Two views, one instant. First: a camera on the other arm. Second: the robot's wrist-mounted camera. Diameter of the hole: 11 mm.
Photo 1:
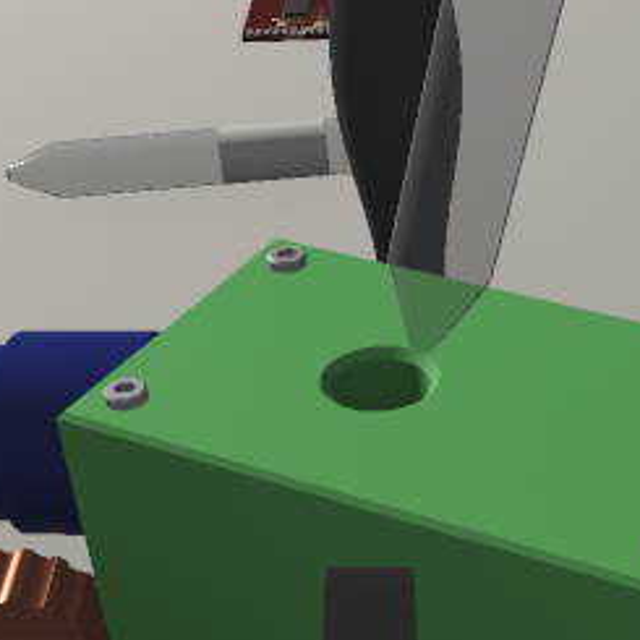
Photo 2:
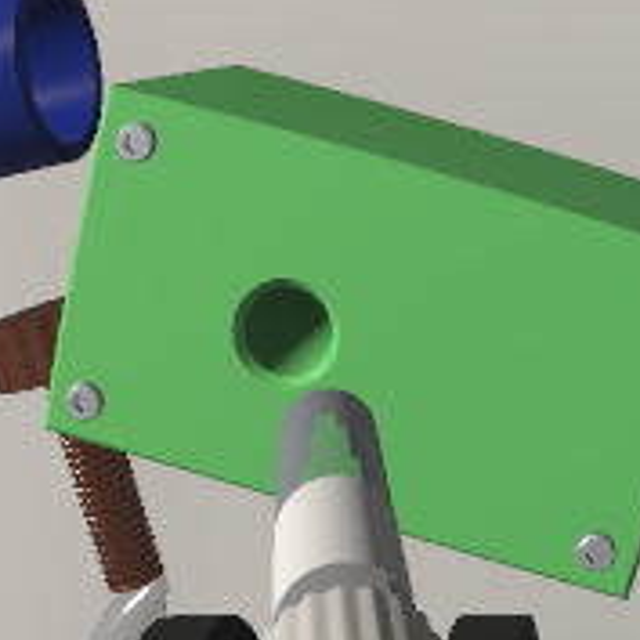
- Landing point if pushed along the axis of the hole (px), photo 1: (427, 419)
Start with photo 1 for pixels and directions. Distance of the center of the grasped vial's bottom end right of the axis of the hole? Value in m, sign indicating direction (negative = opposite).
0.0047
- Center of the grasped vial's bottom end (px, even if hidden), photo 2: (326, 413)
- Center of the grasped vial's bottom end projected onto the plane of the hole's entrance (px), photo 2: (344, 392)
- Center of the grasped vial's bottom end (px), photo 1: (421, 344)
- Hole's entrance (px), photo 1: (379, 377)
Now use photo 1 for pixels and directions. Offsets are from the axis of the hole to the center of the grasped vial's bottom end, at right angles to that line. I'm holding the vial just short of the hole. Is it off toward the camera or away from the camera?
It's off toward the camera.
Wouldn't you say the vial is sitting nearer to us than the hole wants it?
Yes
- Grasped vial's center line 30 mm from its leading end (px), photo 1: (486, 71)
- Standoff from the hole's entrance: 0.0091 m
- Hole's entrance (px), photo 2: (285, 333)
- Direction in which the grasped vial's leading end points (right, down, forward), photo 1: [-0.22, 0.73, 0.65]
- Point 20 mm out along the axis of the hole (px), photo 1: (363, 210)
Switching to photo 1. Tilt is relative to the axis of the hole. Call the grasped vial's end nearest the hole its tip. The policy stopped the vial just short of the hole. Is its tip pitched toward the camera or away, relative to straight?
Its tip is pitched away from the camera.
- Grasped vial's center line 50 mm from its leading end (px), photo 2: (340, 576)
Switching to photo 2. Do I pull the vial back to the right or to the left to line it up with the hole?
left
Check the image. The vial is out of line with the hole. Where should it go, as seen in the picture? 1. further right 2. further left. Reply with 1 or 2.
2
